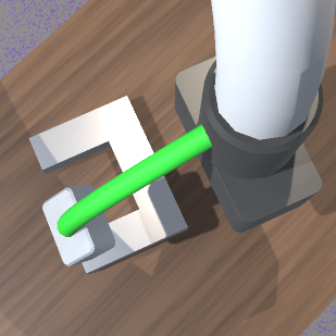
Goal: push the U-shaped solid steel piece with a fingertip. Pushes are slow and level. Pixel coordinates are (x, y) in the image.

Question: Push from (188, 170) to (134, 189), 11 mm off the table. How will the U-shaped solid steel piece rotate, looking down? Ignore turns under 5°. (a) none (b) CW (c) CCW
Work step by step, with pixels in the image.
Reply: In the image, it goes mostly left.
The center of mass is at (116, 180).
The push's line passes below the center of mass.
Pushing left, below the center of mass, turns it clockwise.
Answer: b
